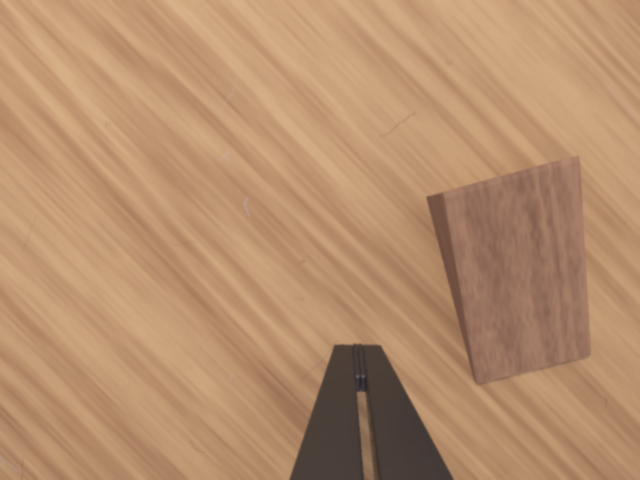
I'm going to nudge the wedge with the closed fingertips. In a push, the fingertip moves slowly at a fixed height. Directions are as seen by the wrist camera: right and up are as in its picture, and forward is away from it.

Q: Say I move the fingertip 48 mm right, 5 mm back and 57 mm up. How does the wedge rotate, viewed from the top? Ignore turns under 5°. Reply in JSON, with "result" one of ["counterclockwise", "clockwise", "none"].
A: {"result": "clockwise"}
